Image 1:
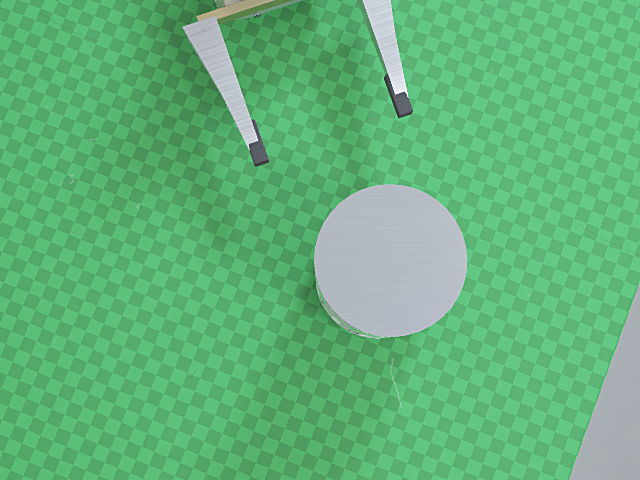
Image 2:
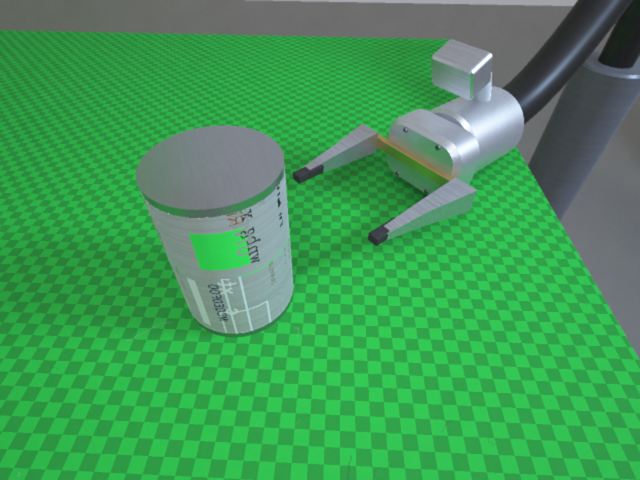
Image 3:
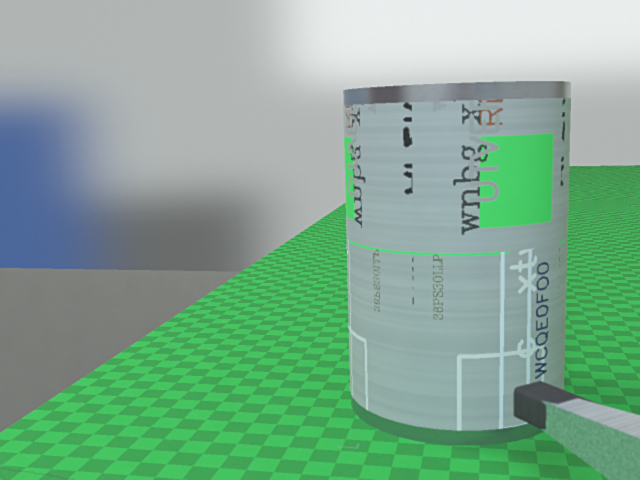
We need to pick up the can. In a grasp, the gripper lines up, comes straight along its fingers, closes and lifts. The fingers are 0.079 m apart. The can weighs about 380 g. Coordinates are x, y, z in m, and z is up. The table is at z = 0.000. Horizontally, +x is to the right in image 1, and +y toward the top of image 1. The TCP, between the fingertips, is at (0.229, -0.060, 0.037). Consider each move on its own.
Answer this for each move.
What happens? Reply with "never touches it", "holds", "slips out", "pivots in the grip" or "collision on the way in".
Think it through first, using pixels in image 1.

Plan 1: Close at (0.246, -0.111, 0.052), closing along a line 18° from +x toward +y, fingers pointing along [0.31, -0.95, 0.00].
Open fingertips: (296, 244) and (432, 201)
Their height above the table: 0.052 m
Way in: clear.
The fingers overlap it by 0.009 m from their tips.
They meet a corner or a slope.
That's too steep for friction to hold.
Answer: slips out

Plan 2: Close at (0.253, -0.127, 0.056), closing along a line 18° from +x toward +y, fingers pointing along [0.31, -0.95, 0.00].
Open fingertips: (309, 273) and (446, 228)
Their height above the table: 0.056 m
Way in: clear.
The fingers overlap it by 0.027 m from their tips.
Width at the pads: 0.069 m
Once gripped, the pads press on it about 20° from head-on.
Weight: about 380 g
Center of mass: (382, 269)
The pads can hold that.
Answer: holds
